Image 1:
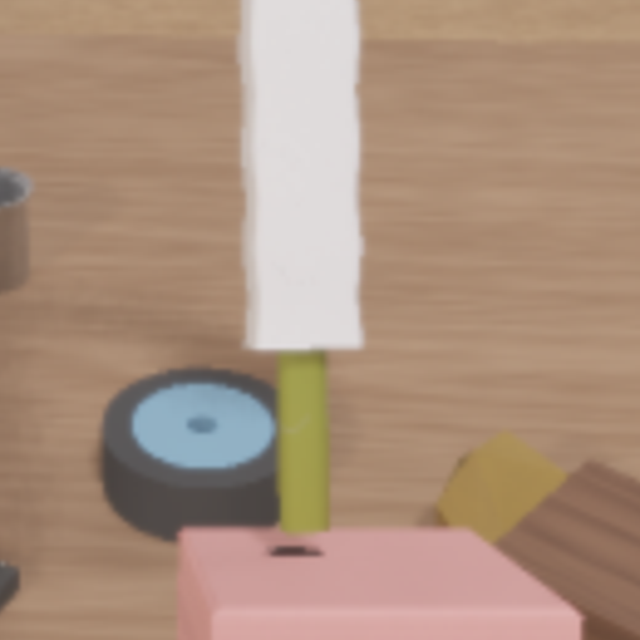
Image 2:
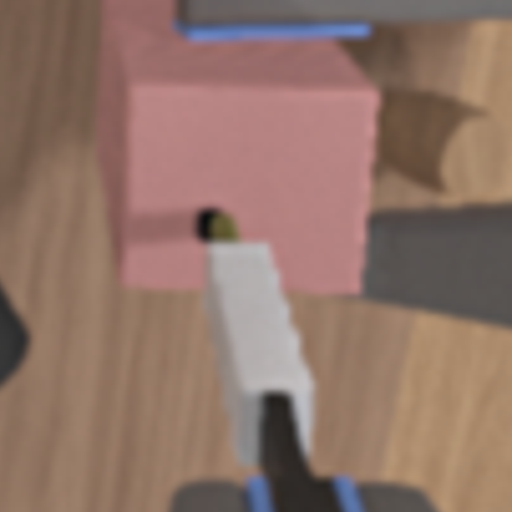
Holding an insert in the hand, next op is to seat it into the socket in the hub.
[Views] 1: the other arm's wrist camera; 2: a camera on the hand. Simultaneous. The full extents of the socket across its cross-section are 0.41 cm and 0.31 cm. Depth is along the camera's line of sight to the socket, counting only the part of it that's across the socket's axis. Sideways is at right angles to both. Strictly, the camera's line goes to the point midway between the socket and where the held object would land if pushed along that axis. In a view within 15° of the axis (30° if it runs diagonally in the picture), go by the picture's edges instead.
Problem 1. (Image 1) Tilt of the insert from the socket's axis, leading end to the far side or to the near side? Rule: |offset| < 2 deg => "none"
none
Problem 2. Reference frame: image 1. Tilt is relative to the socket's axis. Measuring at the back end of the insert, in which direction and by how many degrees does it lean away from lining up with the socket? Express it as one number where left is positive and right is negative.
+2°
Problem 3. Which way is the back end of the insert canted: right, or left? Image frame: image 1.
It's canted left.
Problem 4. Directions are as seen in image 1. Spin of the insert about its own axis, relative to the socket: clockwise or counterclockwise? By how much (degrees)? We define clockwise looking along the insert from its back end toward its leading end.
Unclear from this view: probably between 24 deg clockwise and 12 deg counterclockwise. I'd look again from closer, or from another side.
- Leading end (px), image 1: x=304, y=530
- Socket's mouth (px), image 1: x=294, y=552
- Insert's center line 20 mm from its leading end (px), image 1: x=300, y=253
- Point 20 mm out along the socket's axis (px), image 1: x=301, y=278
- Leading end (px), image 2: x=223, y=227
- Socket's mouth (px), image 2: x=209, y=225
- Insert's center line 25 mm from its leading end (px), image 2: x=248, y=326
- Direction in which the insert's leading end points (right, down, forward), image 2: [0.05, -0.31, 0.95]
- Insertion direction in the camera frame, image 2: [0.03, -0.27, 0.96]
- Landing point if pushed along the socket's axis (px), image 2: x=221, y=221
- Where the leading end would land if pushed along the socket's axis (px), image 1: x=304, y=555
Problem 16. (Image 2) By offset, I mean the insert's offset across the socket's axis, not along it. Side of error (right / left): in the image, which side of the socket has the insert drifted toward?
Right
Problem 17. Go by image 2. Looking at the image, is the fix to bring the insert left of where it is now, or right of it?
The fix is to bring it left.
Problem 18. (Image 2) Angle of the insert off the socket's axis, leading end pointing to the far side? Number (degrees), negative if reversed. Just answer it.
-1
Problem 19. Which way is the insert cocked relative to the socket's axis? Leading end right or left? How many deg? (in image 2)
2 deg right
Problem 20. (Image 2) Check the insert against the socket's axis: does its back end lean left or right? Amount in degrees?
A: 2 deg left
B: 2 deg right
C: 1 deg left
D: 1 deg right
A
